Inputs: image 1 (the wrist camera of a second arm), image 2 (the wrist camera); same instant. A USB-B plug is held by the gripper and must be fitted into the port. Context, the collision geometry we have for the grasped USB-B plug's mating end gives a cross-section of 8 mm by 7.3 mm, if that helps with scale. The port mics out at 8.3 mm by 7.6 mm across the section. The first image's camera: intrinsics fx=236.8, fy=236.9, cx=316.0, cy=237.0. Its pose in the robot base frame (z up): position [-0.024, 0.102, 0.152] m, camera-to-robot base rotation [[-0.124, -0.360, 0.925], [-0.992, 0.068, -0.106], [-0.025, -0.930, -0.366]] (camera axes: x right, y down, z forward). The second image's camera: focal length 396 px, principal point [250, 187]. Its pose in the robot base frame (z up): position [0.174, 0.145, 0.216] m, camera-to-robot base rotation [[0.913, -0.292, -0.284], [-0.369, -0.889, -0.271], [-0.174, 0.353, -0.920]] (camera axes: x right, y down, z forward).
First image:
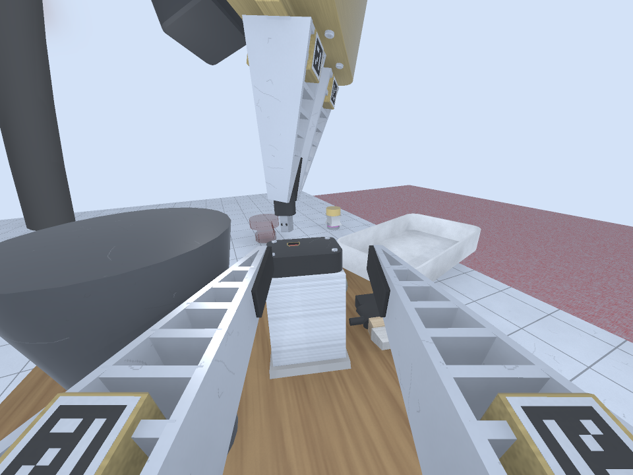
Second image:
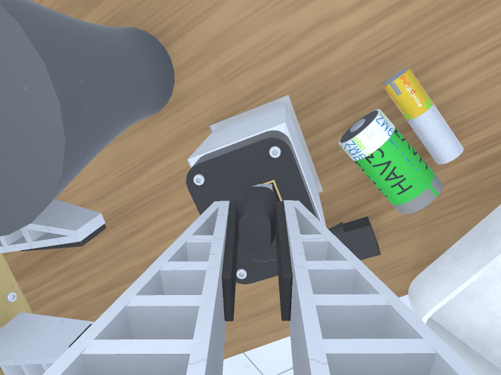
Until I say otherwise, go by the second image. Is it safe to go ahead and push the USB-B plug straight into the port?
Not yet. Turn the USB-B plug 21° anticlockwise, as seen from its tail end. Shift the USB-B plug 2.1 mm to the right and 3.7 mm further from the camera. Then slide it straight in.

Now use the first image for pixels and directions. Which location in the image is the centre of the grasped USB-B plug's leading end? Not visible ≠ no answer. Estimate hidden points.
[286, 231]

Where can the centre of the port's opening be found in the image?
[293, 244]

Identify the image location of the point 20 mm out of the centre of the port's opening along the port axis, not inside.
[291, 217]

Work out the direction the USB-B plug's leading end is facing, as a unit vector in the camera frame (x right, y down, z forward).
[0.04, 0.96, 0.28]

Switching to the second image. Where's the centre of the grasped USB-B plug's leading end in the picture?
[261, 195]

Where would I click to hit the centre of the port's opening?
[267, 195]

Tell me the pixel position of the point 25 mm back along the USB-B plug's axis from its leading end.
[256, 225]

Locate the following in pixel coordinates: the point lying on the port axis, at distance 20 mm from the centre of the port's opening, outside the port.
[264, 217]

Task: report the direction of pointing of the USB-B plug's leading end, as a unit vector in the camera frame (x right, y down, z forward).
[0.08, -0.32, 0.94]

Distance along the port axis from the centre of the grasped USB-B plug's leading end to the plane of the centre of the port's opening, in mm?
10.2 mm

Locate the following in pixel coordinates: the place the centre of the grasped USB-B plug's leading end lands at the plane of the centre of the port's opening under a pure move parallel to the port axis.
[263, 185]

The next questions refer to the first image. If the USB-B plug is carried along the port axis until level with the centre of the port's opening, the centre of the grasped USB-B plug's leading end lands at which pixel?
[287, 244]
